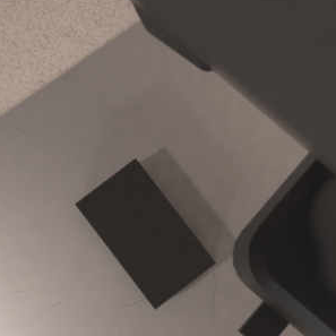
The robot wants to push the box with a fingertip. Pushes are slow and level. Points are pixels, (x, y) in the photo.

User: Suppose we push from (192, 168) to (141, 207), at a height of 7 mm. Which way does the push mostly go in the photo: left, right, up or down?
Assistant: left

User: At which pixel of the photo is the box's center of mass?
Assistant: (145, 234)

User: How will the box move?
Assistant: It slides, and turns counterclockwise by about 25° (seen from above).
